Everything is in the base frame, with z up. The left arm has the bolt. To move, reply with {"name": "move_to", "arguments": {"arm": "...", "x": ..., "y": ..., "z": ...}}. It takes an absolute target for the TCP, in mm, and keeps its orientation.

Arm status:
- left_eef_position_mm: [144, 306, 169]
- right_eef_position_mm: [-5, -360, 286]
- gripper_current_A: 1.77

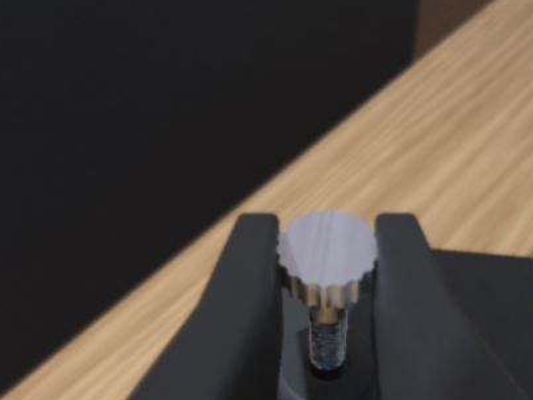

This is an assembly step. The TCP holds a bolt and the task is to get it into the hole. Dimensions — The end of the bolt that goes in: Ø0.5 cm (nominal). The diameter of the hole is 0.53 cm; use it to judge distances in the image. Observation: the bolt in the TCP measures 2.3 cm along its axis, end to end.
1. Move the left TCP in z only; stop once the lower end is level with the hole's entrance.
{"name": "move_to", "arguments": {"arm": "left", "x": 144, "y": 306, "z": 167}}
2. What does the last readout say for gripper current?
1.77 A
